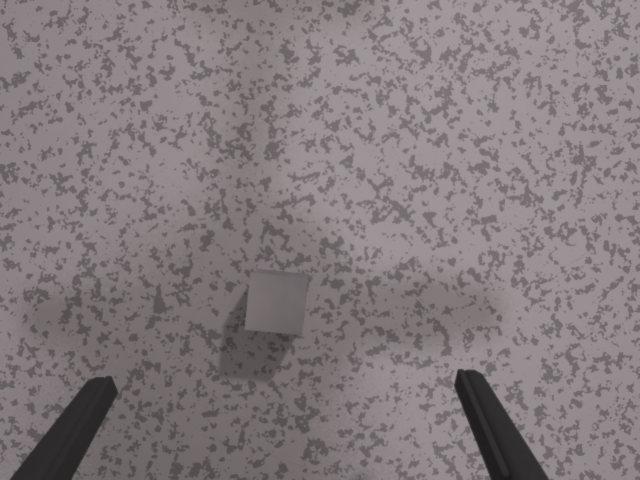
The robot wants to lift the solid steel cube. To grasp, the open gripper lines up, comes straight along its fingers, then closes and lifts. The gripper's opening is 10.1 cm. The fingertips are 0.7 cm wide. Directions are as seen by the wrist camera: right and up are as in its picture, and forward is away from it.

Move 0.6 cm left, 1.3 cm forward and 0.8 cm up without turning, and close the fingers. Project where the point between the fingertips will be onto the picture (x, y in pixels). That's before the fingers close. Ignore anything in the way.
(270, 340)

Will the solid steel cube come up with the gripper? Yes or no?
No
